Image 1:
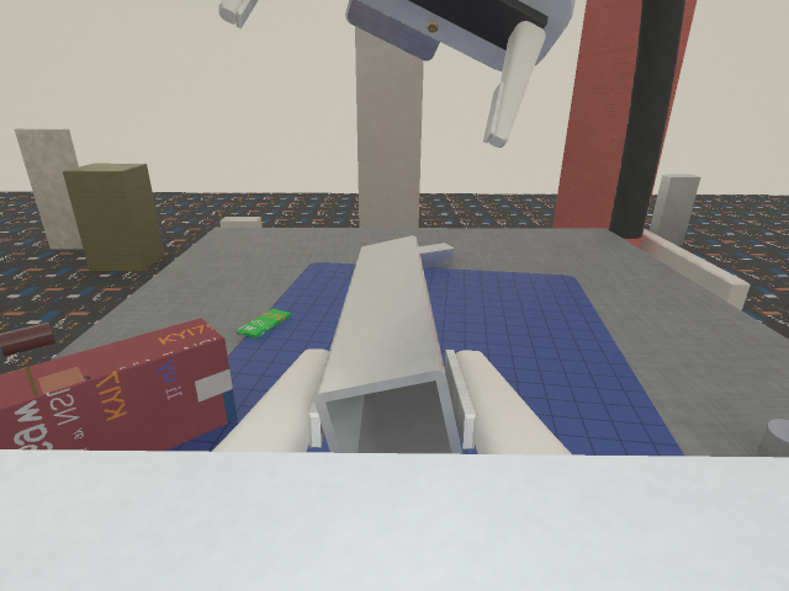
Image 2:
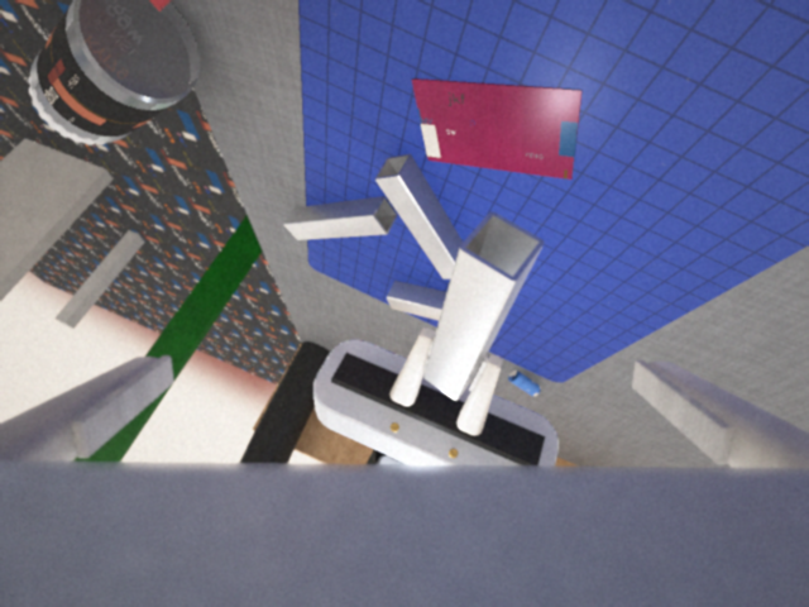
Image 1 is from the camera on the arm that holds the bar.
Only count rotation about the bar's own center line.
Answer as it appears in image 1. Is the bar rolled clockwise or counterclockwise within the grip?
Counterclockwise
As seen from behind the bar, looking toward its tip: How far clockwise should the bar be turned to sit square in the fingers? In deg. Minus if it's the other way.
13
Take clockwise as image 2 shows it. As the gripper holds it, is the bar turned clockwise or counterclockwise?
Clockwise
